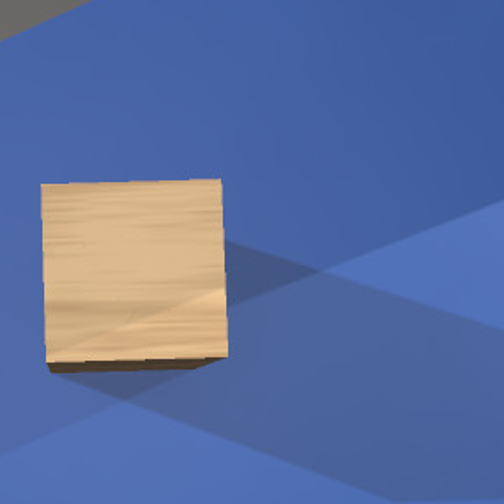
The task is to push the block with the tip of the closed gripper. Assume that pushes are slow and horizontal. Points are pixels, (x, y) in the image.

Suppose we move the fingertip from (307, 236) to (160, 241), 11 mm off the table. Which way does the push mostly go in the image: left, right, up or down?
left

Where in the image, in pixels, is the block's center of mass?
(126, 287)

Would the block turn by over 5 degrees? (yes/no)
yes
